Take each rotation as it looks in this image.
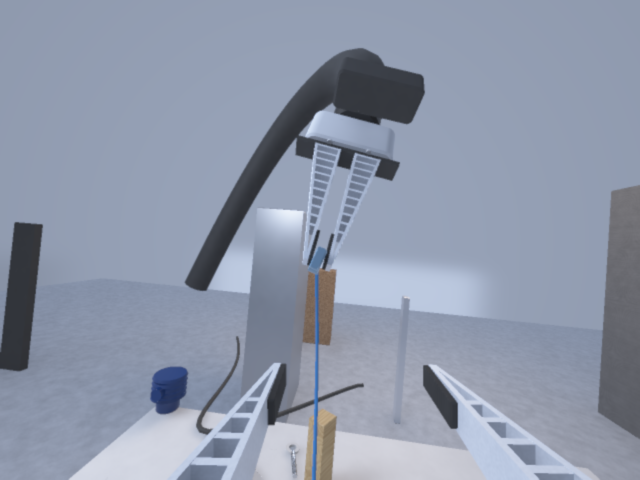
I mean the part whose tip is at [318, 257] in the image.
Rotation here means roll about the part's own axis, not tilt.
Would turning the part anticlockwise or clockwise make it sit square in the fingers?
Anticlockwise

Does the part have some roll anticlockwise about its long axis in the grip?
No

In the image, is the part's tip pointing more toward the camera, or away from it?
Toward
